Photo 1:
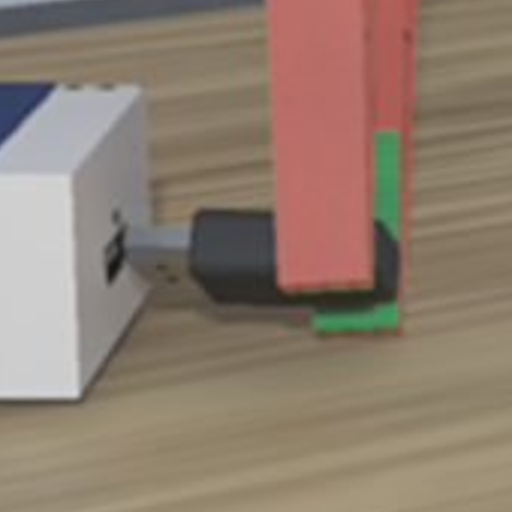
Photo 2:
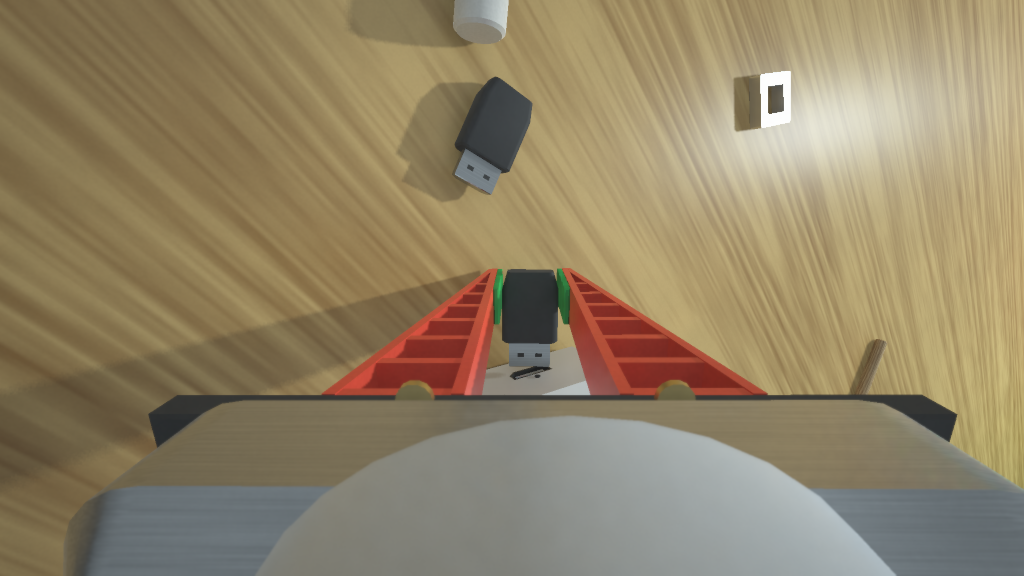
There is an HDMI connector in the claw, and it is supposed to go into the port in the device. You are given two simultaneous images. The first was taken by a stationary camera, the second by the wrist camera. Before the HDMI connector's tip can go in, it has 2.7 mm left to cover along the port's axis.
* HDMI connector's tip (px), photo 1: (136, 256)
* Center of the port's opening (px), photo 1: (116, 255)
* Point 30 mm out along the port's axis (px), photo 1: (347, 255)
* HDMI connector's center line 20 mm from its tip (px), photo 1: (288, 258)
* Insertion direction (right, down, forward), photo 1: [-1.00, 0.00, 0.01]
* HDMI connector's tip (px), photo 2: (529, 364)
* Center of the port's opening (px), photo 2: (529, 371)
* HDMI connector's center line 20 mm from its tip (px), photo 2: (529, 308)
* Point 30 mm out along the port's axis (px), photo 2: (524, 288)
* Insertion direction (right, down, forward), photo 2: [0.06, 0.97, 0.22]
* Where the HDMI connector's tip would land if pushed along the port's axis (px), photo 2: (529, 371)
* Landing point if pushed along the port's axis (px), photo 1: (116, 256)

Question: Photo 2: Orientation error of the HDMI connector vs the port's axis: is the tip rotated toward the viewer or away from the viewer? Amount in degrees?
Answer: Toward, 2°

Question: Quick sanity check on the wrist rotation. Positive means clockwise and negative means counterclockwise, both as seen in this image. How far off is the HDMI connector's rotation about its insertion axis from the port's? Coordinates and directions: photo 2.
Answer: 30°

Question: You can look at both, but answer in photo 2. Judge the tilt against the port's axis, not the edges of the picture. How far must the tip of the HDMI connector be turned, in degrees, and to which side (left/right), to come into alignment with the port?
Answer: 4 degrees, right

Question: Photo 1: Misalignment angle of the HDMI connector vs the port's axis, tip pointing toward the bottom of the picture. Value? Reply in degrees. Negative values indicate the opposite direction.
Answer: -1
